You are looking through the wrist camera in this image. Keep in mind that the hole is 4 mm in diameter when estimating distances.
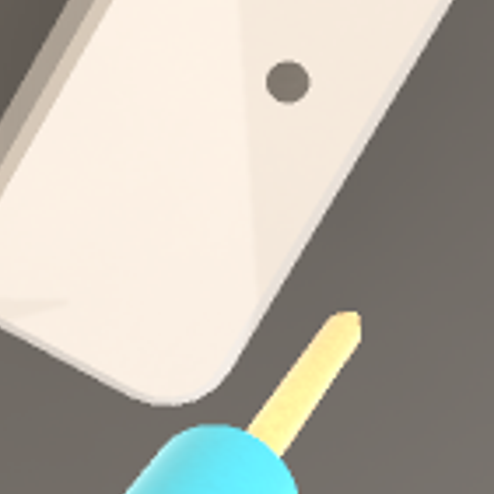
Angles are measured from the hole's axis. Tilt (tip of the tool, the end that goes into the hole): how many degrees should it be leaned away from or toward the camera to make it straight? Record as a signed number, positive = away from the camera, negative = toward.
-5°
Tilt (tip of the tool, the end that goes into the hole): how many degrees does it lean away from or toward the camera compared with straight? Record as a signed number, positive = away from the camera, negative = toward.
5°
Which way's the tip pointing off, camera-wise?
Away from the camera.
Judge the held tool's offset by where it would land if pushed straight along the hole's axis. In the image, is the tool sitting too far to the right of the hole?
Yes
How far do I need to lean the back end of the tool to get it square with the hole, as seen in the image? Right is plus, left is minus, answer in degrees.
16°
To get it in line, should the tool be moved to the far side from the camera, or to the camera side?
To the camera side, 16.7 mm.
